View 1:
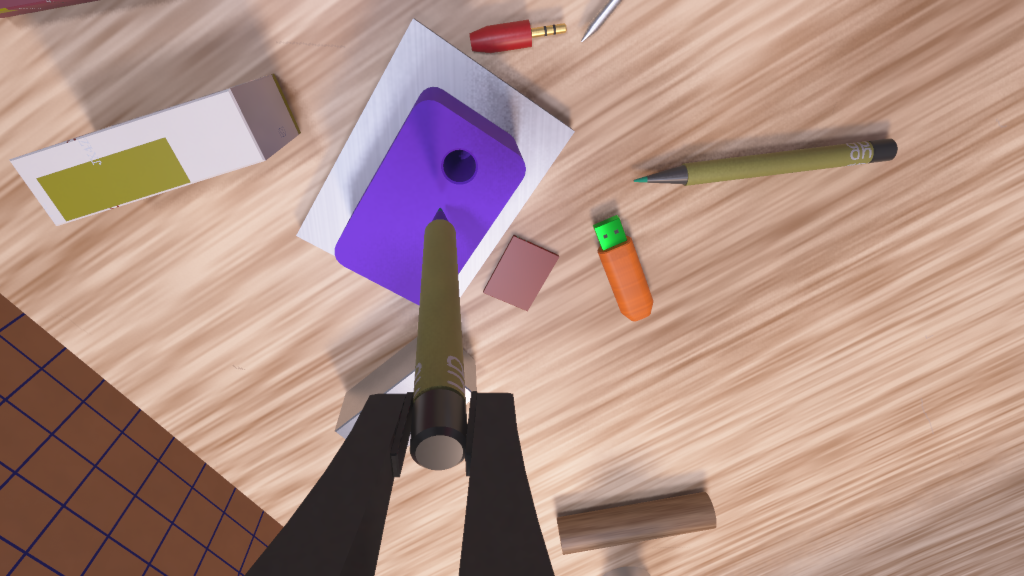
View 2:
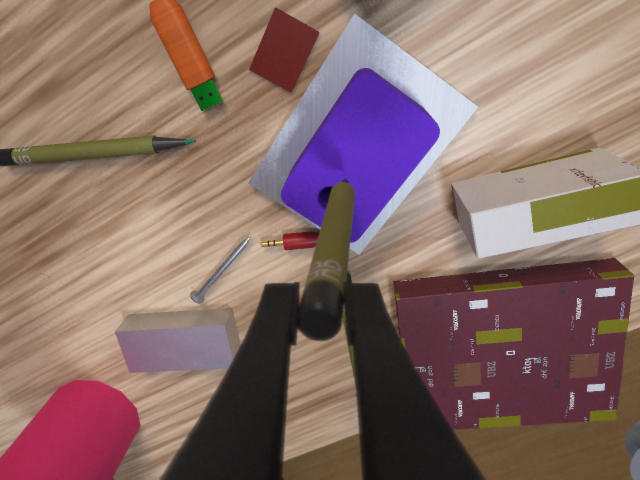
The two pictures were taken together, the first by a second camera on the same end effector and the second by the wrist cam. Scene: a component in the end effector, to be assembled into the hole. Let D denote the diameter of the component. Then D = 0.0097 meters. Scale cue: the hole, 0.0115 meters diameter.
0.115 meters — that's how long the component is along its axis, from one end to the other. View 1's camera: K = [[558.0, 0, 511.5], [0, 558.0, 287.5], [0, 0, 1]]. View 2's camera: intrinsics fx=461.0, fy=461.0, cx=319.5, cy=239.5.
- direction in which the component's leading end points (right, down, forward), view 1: [-0.11, -0.47, 0.88]
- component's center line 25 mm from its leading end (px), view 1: x=440, y=237
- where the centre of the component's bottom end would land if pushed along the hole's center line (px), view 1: x=441, y=201
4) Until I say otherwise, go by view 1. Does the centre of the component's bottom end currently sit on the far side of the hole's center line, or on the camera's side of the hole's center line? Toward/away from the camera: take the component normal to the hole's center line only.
far side
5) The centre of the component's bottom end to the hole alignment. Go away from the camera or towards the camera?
towards
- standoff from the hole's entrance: 0.84 cm
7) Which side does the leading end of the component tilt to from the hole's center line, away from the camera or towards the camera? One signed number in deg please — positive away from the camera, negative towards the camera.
-2
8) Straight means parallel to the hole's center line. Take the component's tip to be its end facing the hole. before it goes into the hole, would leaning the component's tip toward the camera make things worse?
yes
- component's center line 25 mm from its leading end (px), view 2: x=342, y=195
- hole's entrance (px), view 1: x=459, y=166
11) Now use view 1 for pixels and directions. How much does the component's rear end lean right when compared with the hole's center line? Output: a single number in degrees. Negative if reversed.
2
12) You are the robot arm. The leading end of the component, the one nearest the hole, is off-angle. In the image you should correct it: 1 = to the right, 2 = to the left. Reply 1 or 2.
1
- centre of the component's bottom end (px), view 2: x=345, y=179
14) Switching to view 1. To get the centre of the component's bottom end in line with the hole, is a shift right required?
yes
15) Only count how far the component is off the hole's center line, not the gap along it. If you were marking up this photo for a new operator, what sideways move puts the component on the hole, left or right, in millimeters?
Right, 5.9 mm
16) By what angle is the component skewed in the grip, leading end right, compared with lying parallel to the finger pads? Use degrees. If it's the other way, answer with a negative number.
-6
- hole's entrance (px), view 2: x=330, y=199
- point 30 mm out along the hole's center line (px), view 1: x=459, y=191
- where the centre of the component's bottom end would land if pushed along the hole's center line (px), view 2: x=346, y=173
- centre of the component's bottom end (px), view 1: x=440, y=209
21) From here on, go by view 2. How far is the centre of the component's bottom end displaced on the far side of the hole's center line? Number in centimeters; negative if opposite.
-1.31
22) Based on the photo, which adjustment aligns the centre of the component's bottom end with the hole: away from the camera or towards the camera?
away
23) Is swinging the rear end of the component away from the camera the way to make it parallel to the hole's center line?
yes
